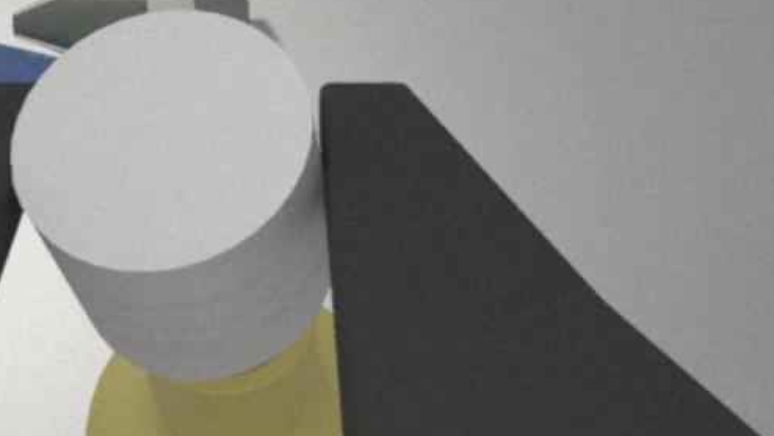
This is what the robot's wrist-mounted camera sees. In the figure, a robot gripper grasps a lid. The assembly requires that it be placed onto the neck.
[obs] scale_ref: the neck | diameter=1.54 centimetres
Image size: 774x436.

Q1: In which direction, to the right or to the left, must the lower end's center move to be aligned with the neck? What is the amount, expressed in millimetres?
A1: right, 0.9 mm

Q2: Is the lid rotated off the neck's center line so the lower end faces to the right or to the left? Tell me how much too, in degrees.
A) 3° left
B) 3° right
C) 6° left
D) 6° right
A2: D

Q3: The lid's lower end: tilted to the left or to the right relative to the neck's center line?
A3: right

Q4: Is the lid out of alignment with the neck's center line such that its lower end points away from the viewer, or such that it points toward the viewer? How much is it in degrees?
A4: toward, 1°

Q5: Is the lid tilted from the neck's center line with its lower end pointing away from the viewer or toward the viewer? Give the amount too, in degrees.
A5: toward, 1°

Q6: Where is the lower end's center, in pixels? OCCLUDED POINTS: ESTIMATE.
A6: (206, 255)

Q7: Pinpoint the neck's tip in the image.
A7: (224, 303)

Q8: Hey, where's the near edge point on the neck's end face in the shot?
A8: (237, 392)

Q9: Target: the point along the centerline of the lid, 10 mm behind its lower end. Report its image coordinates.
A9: (182, 191)

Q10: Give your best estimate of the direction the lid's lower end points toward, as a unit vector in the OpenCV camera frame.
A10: [0.13, 0.59, 0.79]

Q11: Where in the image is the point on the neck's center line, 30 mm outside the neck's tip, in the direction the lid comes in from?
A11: (199, 104)

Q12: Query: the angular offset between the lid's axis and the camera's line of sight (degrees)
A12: 29°

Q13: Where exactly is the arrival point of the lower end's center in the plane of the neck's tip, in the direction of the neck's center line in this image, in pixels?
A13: (213, 303)

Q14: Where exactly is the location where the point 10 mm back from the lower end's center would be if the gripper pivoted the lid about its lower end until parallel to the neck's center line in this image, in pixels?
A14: (197, 191)

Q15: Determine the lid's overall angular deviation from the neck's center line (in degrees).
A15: 6°
